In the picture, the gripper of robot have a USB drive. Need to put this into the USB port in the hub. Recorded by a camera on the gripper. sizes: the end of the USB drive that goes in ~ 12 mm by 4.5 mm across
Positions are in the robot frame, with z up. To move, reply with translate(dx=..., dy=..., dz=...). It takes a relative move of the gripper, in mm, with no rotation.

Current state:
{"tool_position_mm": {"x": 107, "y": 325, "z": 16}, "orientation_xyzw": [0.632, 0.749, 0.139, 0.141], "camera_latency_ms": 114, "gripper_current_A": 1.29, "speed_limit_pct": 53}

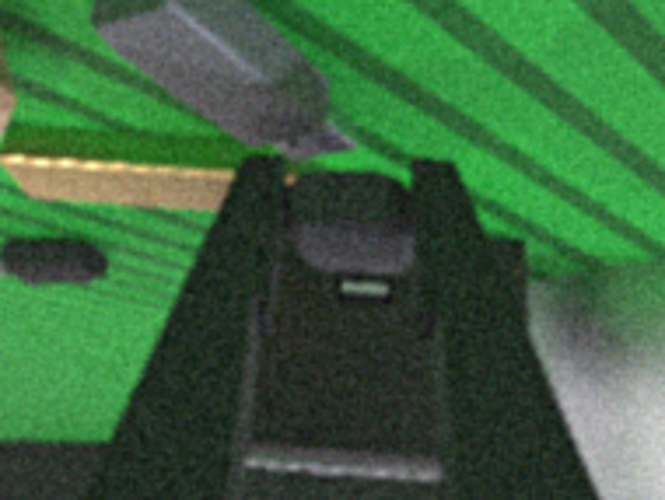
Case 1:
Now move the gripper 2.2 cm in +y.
translate(dx=0, dy=22, dz=0)
